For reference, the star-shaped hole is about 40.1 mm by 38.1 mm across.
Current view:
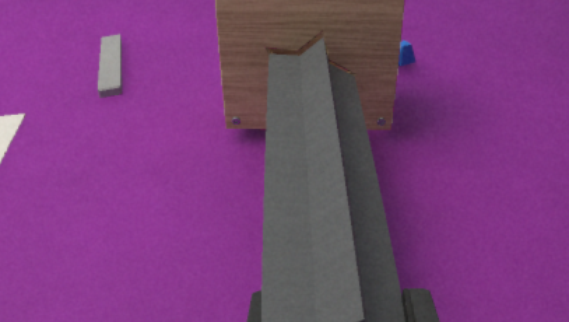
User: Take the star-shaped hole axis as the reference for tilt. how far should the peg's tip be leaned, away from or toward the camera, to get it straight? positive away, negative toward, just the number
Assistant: +3°

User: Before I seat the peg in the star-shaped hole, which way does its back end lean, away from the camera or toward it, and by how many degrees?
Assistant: Away from the camera, by 3 degrees.

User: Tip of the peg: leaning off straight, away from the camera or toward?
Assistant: Toward

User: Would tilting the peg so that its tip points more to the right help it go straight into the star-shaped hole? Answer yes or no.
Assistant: yes

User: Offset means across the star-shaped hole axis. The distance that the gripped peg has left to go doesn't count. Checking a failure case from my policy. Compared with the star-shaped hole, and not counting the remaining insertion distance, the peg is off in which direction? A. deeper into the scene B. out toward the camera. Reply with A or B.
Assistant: B
